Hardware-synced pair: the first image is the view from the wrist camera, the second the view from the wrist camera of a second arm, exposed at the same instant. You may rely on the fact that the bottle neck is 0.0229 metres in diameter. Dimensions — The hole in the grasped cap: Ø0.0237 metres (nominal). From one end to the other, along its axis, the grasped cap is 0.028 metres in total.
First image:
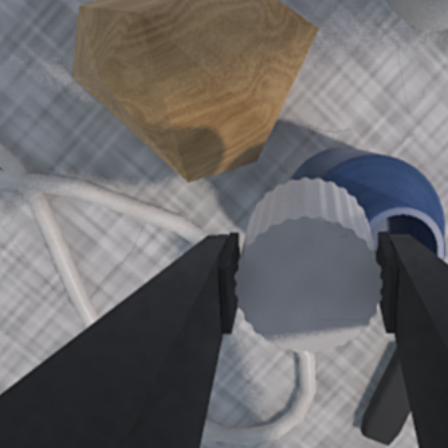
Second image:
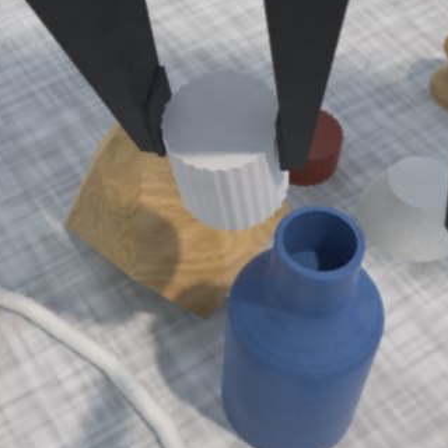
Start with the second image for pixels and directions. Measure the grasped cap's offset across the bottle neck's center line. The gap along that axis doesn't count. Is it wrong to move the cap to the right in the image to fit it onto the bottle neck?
No

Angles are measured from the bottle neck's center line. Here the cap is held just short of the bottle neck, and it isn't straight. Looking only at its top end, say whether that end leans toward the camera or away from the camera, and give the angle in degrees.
Toward the camera, 9°

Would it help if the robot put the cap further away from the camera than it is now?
No

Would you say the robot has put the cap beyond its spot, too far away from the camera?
Yes

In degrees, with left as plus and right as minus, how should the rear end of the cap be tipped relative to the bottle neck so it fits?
-7°

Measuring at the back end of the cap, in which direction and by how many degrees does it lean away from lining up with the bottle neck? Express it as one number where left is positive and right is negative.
+7°
